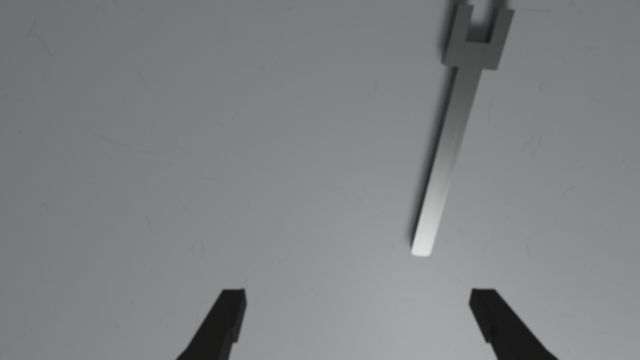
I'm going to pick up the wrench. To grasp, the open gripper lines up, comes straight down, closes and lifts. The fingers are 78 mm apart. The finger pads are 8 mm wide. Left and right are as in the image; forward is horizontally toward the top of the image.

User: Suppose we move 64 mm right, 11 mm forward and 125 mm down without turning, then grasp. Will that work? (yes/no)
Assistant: yes
